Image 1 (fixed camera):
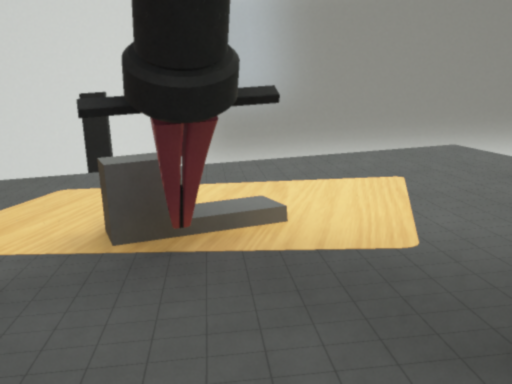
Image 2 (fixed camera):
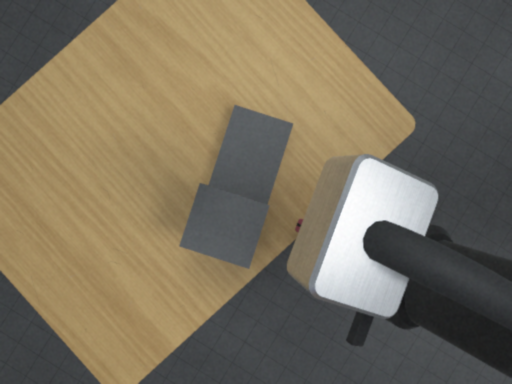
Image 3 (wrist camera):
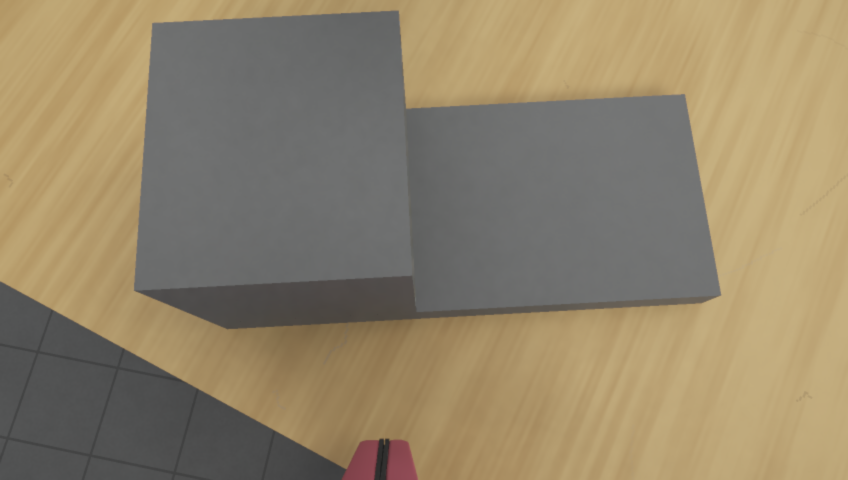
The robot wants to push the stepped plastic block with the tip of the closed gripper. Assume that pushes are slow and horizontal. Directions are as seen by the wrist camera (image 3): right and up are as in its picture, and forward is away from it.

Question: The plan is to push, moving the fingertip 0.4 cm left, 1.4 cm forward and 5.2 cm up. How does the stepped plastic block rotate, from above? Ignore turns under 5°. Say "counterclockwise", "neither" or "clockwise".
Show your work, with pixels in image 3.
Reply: The push goes from (384, 447) to (373, 221).
In image 3, it goes mostly up.
The center of mass is at (369, 194). Projected to the push's height, it's at (372, 204).
The push's line passes through the center of mass.
Pushing up, through the center of mass, slides it with almost no turn.
Answer: neither
